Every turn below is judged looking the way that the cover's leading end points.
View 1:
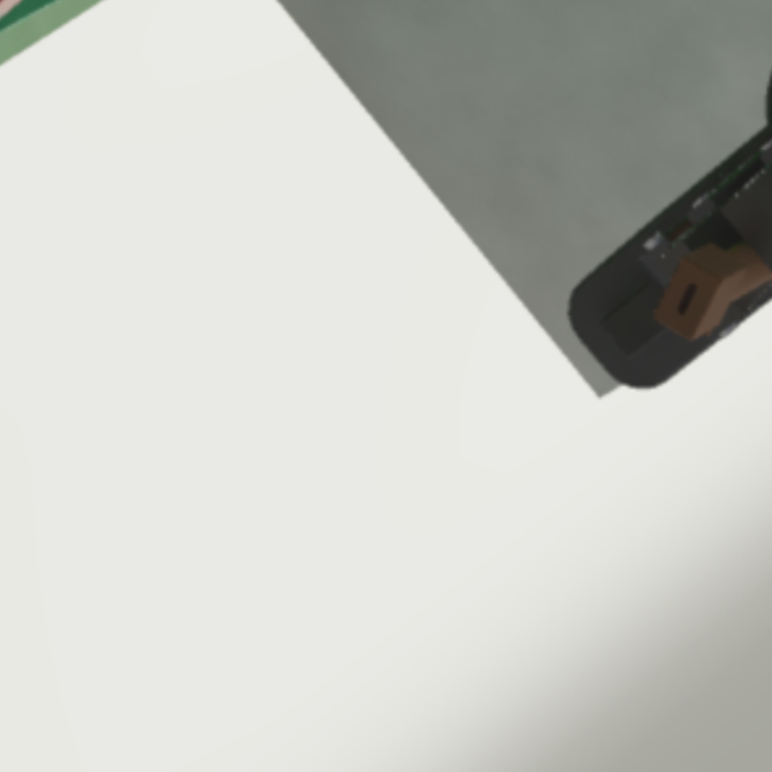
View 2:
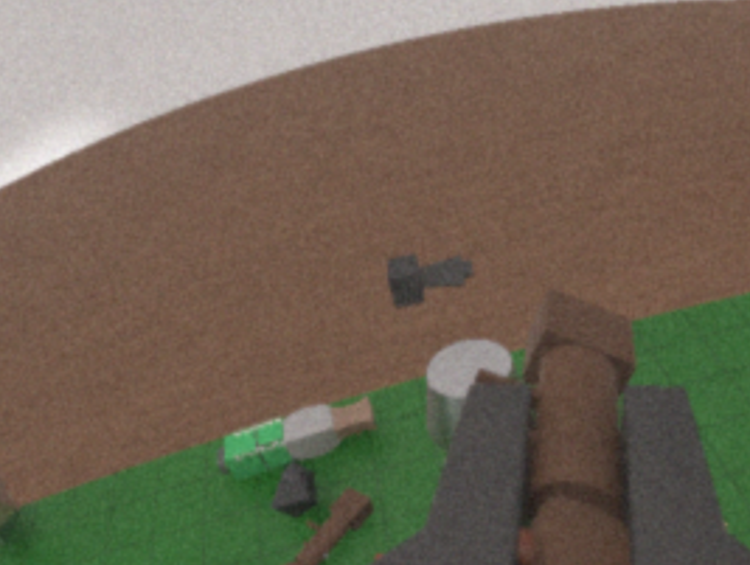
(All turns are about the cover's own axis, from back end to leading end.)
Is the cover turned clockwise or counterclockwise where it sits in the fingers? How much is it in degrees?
clockwise, 23.0 degrees
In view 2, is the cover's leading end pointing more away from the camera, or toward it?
away
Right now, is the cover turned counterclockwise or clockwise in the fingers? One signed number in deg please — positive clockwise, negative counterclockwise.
+23.0
